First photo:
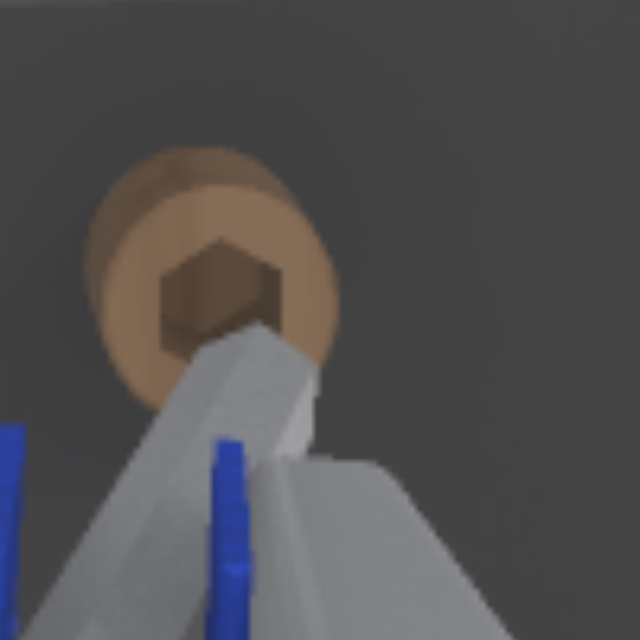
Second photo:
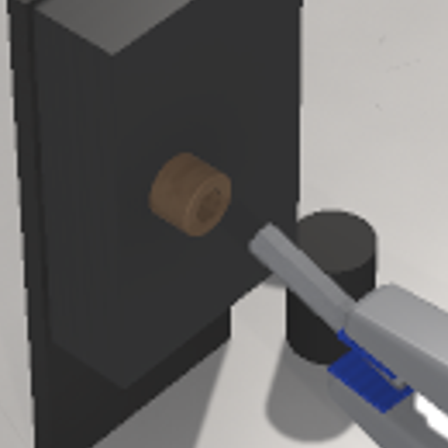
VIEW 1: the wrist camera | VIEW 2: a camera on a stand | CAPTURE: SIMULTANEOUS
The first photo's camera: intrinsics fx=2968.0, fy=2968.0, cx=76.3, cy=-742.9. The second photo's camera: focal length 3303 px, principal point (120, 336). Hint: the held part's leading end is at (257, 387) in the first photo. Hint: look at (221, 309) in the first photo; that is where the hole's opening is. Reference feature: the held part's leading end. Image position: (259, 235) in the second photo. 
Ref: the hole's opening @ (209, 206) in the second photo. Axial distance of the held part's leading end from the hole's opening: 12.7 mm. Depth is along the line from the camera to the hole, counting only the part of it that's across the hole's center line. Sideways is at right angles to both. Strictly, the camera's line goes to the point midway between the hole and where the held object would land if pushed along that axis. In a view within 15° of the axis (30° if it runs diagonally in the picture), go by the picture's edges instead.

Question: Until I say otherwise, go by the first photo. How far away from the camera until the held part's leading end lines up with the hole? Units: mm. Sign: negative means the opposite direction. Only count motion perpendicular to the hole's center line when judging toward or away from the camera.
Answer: 0
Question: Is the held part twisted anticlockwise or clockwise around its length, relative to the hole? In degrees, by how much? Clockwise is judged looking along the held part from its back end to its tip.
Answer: 5° clockwise
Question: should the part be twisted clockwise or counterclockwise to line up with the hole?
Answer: counterclockwise
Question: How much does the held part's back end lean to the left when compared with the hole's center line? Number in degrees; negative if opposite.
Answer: 19
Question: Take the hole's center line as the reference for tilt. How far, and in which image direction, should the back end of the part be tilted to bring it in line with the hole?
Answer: 19° to the right
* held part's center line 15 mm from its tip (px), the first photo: (197, 500)
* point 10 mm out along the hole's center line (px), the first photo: (249, 366)
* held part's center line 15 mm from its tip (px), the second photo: (315, 288)
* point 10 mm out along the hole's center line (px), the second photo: (247, 230)
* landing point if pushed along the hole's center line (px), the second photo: (210, 205)
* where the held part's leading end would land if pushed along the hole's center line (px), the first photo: (221, 313)
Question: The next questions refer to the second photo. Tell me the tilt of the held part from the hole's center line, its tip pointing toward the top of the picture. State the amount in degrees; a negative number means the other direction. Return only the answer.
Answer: 11
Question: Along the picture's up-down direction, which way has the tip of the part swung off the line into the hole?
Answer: Upward
